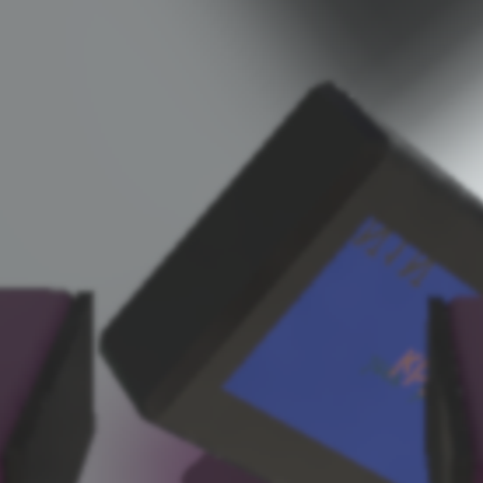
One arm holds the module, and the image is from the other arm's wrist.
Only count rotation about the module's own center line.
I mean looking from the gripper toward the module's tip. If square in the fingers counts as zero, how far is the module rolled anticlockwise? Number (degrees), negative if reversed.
-7
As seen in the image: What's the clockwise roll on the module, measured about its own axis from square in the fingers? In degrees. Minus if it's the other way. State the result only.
-7
